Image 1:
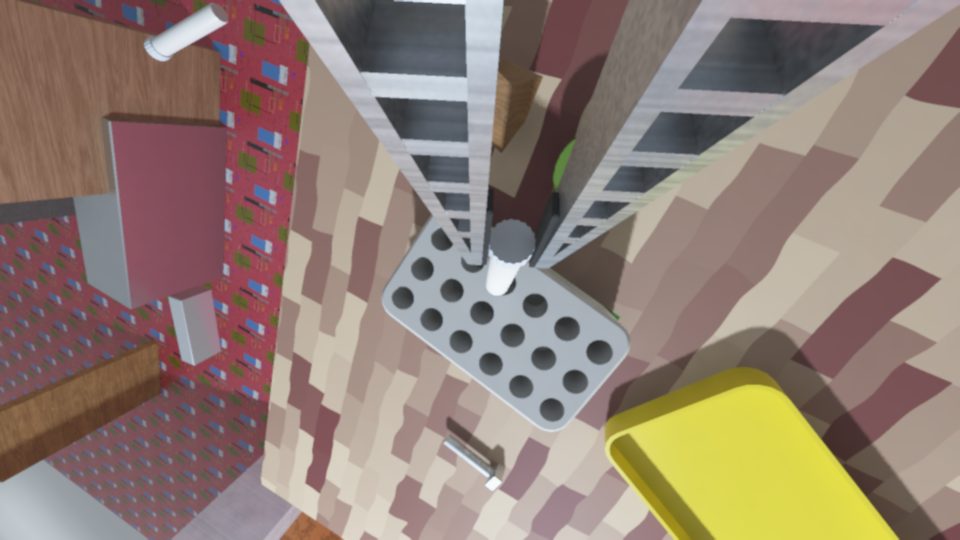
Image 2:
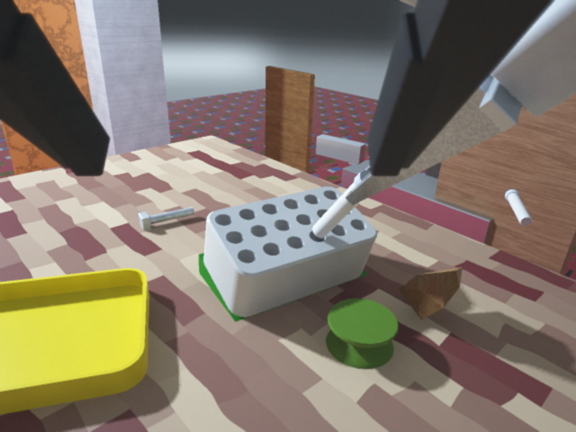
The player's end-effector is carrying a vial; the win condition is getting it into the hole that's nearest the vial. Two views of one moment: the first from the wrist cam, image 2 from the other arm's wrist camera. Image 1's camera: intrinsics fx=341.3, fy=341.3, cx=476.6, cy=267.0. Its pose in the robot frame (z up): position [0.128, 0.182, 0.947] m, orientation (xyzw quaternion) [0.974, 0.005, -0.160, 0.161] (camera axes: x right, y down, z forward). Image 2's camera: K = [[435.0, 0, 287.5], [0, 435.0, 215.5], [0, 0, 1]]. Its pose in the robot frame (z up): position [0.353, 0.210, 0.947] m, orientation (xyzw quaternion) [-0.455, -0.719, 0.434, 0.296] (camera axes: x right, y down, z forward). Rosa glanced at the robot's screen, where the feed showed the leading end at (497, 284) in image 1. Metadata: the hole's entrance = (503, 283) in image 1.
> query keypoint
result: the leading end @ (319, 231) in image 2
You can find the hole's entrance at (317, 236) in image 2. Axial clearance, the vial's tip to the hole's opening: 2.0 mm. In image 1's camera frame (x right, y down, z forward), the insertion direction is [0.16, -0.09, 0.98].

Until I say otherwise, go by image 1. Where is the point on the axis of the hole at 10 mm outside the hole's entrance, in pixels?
(501, 285)
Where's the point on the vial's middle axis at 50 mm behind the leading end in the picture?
(506, 258)
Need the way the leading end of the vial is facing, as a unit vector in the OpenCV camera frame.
[-0.01, 0.23, 0.97]
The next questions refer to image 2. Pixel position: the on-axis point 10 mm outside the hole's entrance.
(320, 226)
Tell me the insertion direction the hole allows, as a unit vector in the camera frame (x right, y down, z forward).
[-0.17, 0.75, 0.64]
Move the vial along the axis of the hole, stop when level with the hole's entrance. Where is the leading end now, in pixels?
(318, 233)
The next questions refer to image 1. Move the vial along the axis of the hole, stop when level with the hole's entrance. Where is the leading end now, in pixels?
(497, 283)
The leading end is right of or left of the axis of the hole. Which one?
Left
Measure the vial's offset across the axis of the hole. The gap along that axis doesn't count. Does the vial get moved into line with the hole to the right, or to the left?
right
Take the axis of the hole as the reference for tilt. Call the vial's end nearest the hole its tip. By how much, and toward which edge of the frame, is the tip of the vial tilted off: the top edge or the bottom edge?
19° toward the bottom edge
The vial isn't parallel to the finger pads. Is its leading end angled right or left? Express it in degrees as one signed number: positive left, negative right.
0
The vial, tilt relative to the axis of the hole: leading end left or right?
Left
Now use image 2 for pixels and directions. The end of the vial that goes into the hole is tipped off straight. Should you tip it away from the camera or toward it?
toward
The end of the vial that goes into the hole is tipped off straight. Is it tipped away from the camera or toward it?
away
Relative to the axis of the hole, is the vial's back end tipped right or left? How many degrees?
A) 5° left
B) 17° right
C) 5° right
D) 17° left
B
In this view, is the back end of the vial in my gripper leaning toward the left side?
No
